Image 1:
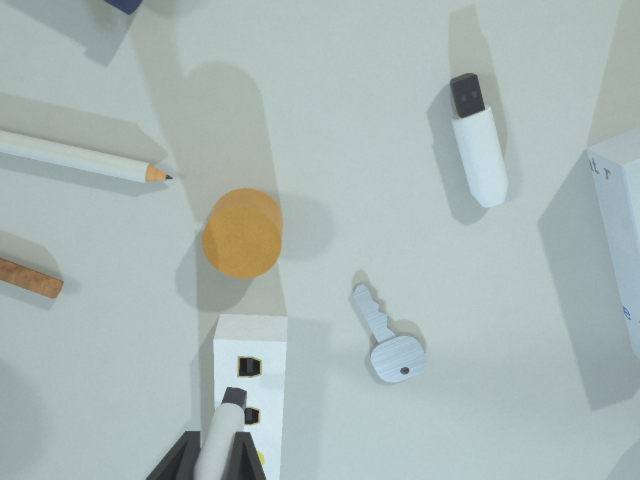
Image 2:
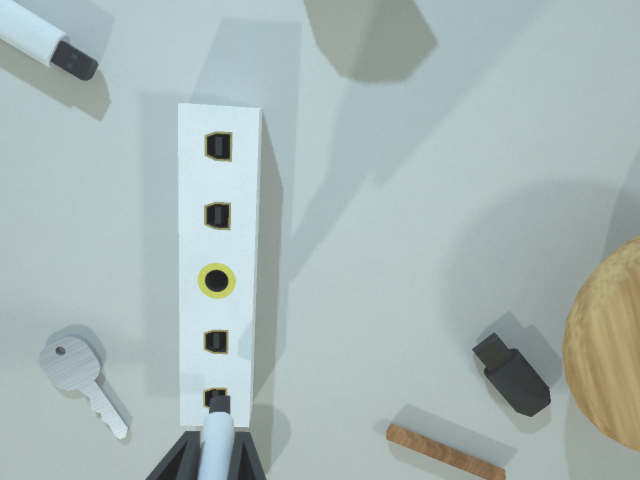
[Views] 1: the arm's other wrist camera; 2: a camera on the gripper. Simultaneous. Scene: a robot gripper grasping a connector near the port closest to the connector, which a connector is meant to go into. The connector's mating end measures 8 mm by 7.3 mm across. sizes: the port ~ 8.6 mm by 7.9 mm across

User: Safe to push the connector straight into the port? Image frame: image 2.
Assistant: No. Tilt the connector's back end 6.0 deg to the left and 3.6 deg nearer to the camera, pivoting on its tip. Shift the connector 2.5 mm to the left and 5.4 mm further from the camera. Then guide it straight in.
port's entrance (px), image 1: (249, 367)
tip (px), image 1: (237, 396)
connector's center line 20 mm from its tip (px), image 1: (225, 433)
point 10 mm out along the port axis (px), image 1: (247, 384)
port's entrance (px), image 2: (215, 398)
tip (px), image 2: (220, 404)
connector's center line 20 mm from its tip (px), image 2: (217, 442)
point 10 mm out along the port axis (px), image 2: (211, 413)
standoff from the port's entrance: 11.0 mm
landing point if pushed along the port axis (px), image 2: (224, 388)
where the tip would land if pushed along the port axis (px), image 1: (240, 376)
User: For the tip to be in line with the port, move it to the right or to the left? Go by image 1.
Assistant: right
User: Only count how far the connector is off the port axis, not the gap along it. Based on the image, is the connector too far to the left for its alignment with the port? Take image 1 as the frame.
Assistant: Yes
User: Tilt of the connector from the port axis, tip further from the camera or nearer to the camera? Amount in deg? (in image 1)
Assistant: 4.1 deg further
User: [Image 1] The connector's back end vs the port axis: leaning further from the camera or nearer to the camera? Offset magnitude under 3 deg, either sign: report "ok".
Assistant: nearer
